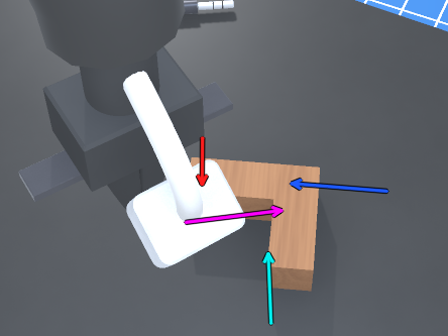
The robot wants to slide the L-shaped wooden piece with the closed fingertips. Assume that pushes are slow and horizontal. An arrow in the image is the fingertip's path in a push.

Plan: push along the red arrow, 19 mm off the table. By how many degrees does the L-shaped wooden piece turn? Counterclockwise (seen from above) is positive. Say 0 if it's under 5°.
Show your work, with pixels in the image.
The push goes from (202, 138) to (202, 184).
In the image, it goes mostly down.
The center of mass is at (267, 210). Projected to the push's height, it's at (267, 205).
The push's line passes left of the center of mass.
Pushing down, left of the center of mass, turns it counterclockwise.
Answer: 21
